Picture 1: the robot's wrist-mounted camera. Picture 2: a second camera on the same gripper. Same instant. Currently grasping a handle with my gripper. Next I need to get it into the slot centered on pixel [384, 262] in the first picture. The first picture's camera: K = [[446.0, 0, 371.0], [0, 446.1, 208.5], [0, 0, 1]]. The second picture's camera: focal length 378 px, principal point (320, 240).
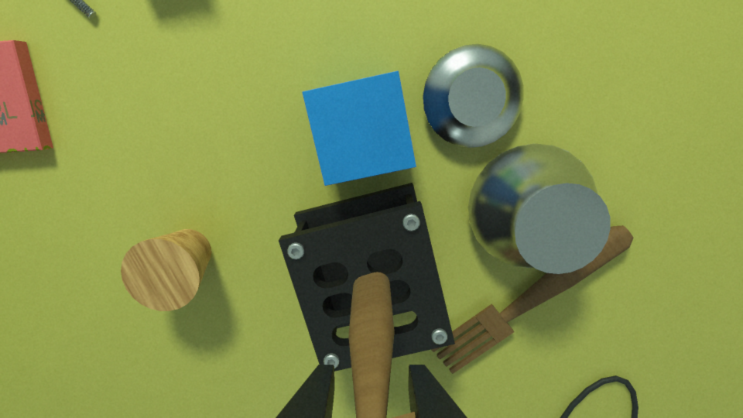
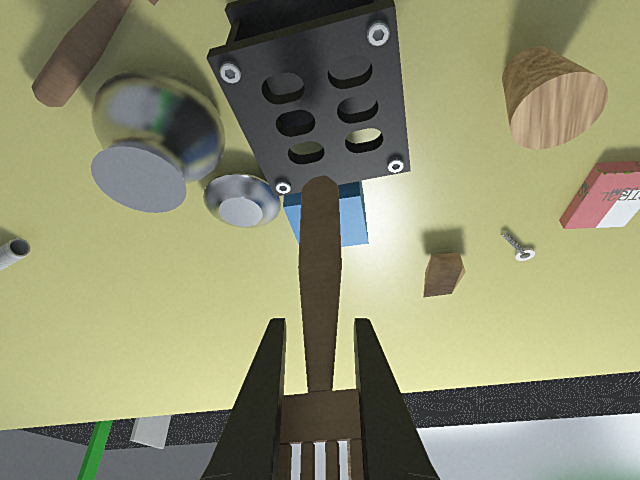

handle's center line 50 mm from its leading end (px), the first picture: (371, 366)
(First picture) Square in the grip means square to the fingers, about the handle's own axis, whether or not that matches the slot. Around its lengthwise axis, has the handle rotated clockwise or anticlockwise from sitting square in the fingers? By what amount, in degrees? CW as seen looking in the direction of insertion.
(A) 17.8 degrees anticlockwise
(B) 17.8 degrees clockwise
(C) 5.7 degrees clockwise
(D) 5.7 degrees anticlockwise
A
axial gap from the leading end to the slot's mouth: 16 mm
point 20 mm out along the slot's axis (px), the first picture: (386, 284)
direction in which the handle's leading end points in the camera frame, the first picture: [0.00, -0.26, 0.97]
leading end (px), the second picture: (320, 182)
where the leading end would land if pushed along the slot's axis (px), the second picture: (320, 152)
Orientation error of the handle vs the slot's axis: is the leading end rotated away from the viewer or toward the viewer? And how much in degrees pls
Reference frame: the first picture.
0.0 degrees
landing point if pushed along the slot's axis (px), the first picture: (371, 263)
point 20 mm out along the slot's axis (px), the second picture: (304, 191)
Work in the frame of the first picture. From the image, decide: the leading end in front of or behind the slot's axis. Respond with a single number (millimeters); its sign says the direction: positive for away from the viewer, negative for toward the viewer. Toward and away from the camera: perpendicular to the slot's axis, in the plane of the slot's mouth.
0
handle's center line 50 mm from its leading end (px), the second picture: (320, 313)
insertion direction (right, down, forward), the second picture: [0.00, -0.79, 0.62]
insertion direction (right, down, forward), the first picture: [0.00, -0.26, 0.97]
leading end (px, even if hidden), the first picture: (371, 280)
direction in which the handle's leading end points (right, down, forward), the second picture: [0.00, -0.79, 0.62]
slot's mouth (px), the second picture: (306, 153)
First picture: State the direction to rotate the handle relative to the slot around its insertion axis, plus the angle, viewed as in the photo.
clockwise, 3.2°
